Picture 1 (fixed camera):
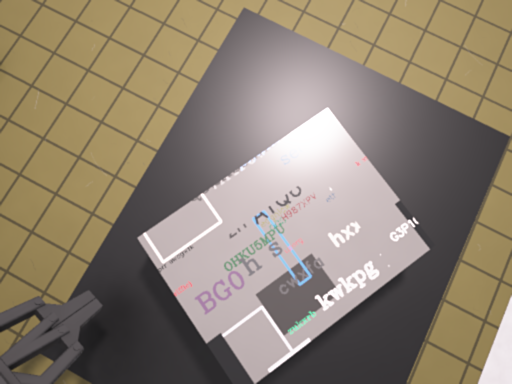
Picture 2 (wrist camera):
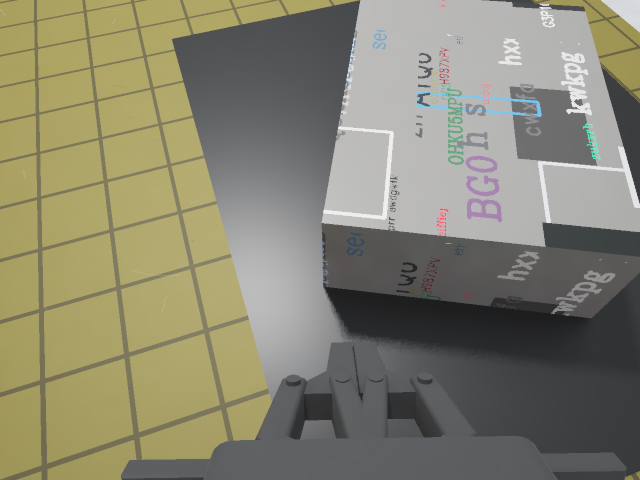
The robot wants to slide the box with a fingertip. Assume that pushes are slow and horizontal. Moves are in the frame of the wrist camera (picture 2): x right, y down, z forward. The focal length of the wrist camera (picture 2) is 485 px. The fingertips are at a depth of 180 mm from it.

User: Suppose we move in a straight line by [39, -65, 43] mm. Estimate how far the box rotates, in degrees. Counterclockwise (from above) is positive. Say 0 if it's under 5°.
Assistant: 0

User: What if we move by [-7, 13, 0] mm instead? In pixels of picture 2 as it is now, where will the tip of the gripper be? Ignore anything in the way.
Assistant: [334, 387]

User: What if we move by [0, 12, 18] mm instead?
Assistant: [349, 371]

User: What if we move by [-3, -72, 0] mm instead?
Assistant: [344, 159]
